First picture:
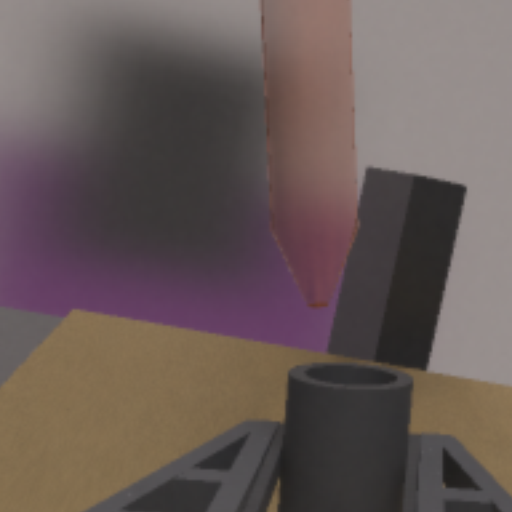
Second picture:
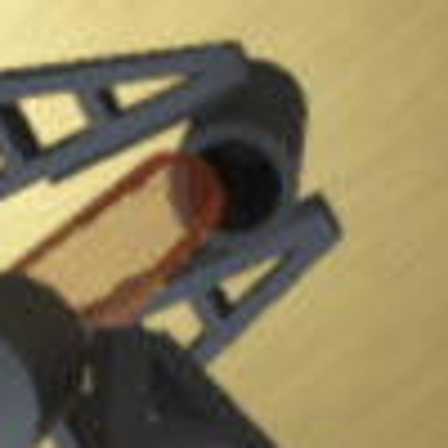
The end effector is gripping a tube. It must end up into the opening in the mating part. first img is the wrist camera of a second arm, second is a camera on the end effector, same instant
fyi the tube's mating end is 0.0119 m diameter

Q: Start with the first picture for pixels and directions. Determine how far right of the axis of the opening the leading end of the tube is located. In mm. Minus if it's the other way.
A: -5.3
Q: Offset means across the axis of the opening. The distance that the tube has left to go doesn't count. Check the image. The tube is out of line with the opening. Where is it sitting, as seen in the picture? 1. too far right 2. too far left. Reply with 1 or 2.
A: 2
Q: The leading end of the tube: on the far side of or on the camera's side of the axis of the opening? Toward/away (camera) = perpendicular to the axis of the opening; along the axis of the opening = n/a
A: camera's side
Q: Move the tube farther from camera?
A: Yes
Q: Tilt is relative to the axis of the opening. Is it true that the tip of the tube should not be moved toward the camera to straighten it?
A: No
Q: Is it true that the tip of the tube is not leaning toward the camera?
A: Yes
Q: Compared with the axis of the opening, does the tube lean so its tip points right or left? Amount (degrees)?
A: right, 6.5°
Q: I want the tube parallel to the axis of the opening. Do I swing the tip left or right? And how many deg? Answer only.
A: left, 6.5°
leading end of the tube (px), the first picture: [318, 305]
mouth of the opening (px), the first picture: [351, 375]
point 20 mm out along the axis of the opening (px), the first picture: [362, 234]
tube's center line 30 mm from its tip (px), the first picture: [309, 87]
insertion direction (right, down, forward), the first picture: [-0.08, 1.00, 0.04]
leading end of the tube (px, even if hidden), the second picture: [194, 179]
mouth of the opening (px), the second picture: [232, 187]
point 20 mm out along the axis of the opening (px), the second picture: [220, 231]
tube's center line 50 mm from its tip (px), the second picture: [81, 285]
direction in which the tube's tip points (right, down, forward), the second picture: [0.26, -0.08, 0.96]
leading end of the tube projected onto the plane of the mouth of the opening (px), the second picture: [201, 160]
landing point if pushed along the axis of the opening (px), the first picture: [312, 375]
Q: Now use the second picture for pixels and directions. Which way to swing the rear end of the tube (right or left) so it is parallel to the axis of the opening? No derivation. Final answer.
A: right
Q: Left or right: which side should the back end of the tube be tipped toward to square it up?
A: Right
